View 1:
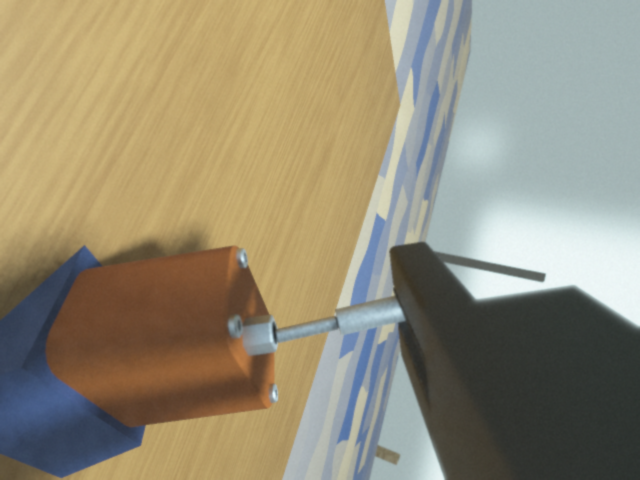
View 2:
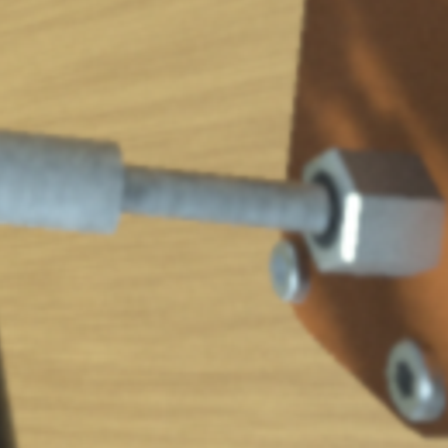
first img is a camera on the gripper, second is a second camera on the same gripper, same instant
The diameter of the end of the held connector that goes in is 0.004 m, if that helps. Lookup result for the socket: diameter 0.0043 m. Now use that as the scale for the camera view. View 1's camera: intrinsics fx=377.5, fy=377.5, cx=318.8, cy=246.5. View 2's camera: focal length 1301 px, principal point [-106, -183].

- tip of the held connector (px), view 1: [275, 336]
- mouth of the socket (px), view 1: [274, 332]
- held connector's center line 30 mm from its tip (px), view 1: [379, 312]
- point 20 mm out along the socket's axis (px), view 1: [344, 322]
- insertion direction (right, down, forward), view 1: [-0.99, 0.16, 0.05]
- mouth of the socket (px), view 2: [323, 209]
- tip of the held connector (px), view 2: [326, 209]
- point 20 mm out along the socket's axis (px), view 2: [93, 196]
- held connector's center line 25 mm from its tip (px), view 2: [29, 178]
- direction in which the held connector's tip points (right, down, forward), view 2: [0.99, 0.11, 0.03]
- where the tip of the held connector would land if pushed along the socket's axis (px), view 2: [329, 209]
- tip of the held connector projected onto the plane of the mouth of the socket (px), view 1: [274, 336]
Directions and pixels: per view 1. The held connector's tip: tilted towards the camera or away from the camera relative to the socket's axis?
towards
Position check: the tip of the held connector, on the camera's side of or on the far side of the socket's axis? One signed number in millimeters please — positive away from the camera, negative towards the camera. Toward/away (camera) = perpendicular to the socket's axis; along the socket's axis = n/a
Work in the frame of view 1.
-0.3
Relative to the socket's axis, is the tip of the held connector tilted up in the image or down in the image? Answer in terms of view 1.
down
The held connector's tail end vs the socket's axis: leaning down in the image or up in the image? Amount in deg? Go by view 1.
up, 4°
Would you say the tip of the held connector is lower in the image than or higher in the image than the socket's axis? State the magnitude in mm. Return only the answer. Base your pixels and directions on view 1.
lower, 1.1 mm
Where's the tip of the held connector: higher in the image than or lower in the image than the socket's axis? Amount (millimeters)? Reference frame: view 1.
lower, 1.1 mm
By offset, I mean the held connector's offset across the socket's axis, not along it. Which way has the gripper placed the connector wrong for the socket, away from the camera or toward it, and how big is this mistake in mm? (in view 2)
Toward the camera, 1.1 mm.
